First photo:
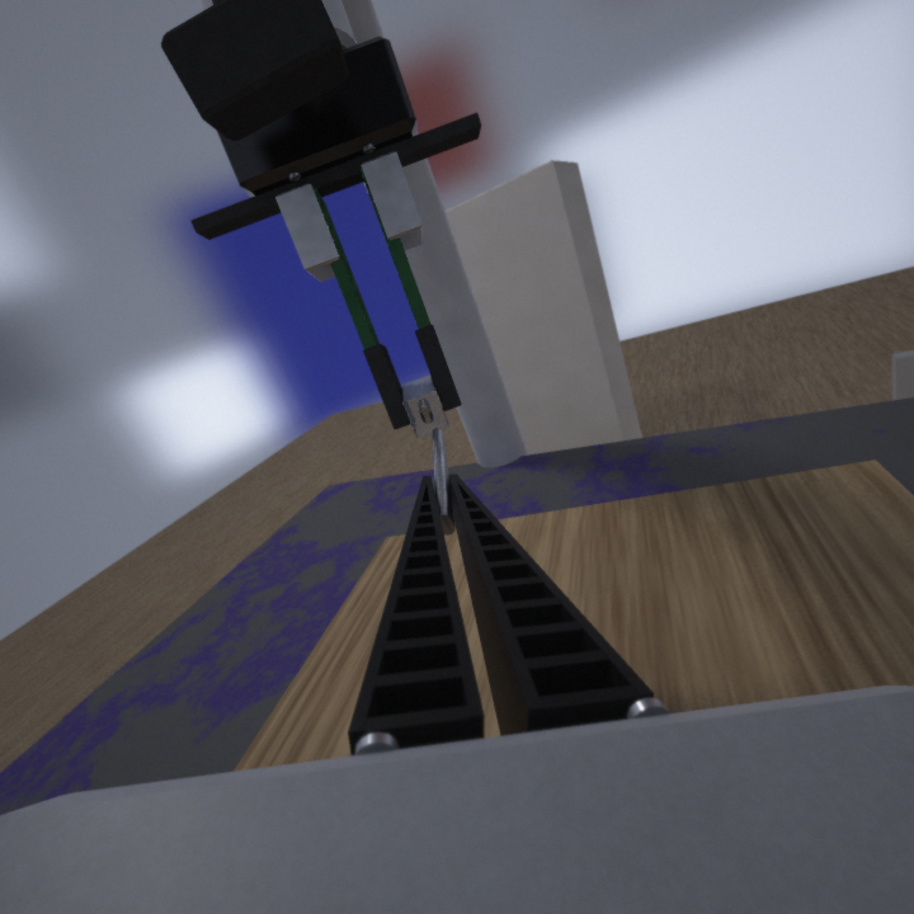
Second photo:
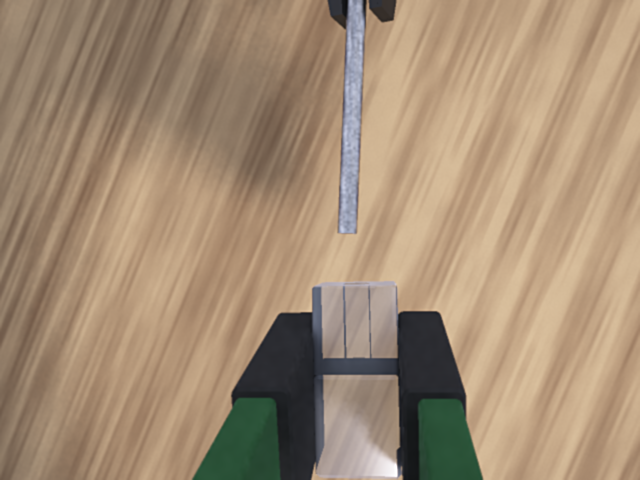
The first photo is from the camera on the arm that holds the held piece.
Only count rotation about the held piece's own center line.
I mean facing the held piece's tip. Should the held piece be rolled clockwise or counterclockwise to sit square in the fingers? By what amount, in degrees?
22 degrees counterclockwise
